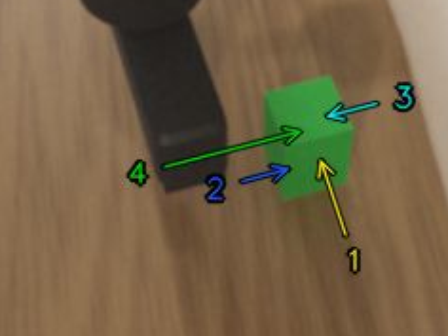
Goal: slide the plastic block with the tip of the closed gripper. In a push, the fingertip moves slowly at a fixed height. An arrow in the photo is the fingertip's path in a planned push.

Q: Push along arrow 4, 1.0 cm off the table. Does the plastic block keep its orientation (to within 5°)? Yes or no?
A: No
